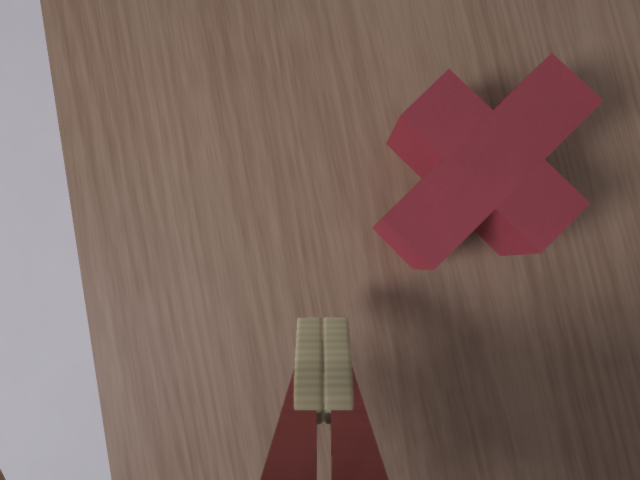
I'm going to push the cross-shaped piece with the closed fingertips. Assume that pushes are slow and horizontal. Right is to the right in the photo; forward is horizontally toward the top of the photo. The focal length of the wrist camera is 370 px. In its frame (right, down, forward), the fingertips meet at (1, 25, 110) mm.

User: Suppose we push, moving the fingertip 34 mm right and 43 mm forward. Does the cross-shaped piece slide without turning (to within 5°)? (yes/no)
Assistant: no
